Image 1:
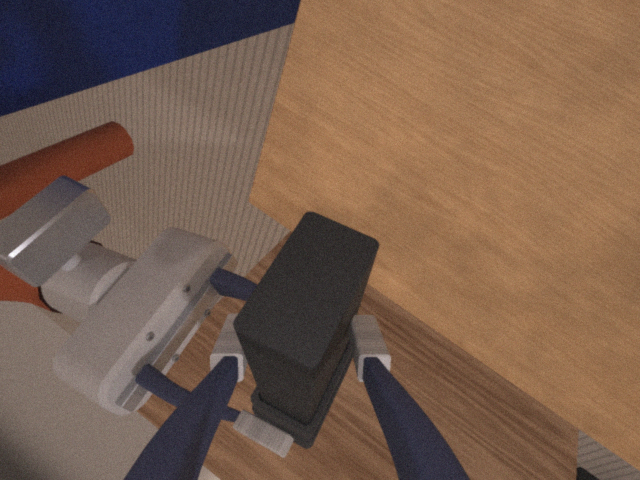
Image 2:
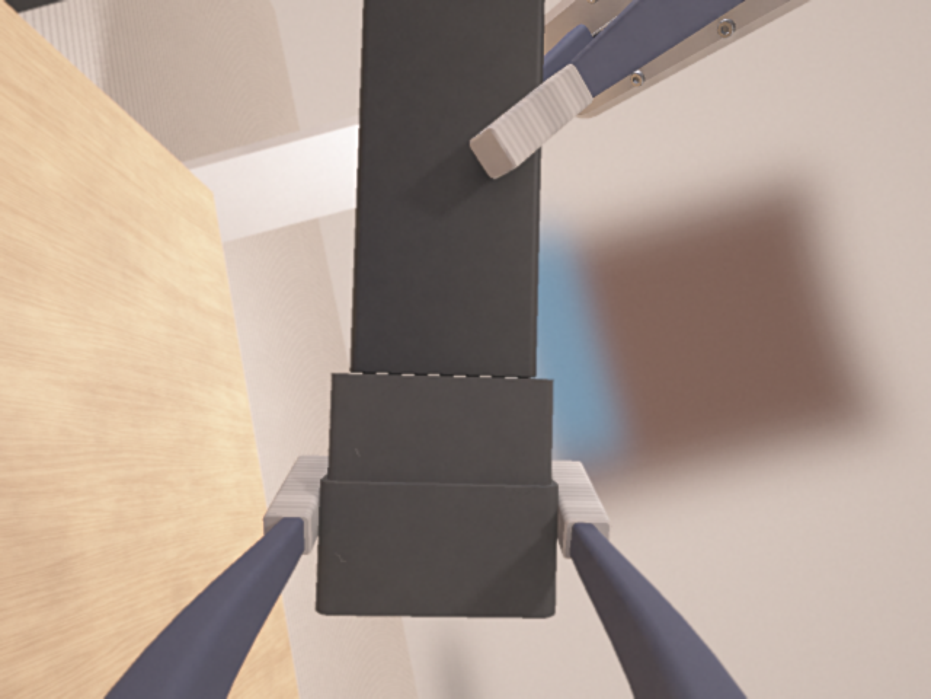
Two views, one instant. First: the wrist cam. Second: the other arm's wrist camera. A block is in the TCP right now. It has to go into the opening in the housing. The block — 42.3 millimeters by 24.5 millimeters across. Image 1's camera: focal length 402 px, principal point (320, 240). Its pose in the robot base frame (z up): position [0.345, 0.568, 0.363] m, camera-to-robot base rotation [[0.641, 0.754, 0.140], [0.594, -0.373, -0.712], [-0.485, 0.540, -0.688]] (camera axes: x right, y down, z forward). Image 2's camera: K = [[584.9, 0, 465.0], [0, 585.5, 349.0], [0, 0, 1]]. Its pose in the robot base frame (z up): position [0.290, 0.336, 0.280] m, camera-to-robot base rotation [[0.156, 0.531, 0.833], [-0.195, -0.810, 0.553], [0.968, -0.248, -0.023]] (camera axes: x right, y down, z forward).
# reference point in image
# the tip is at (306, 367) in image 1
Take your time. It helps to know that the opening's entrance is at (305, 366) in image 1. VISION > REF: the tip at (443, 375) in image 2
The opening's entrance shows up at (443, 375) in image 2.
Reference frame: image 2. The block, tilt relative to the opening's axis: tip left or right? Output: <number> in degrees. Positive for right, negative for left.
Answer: 0
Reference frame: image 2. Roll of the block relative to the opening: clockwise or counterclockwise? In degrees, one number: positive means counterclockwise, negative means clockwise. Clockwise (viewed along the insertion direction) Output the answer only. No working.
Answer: 0
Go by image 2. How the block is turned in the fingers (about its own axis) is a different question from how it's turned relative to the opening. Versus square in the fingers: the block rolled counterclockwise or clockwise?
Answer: Clockwise
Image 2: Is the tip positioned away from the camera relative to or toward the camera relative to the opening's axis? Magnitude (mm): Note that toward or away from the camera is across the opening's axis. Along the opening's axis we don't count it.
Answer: Away, 0.3 mm
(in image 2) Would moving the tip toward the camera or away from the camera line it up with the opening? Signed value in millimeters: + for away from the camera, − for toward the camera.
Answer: -0.3
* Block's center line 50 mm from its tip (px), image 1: (308, 329)
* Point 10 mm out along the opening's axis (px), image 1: (306, 360)
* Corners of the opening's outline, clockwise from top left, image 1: (303, 313), (351, 338), (308, 428), (255, 397)
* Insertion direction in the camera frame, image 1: [-0.04, 0.53, 0.85]
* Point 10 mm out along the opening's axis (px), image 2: (444, 334)
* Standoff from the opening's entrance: 0.2 mm
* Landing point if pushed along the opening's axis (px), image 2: (443, 375)
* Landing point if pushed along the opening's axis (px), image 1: (306, 367)
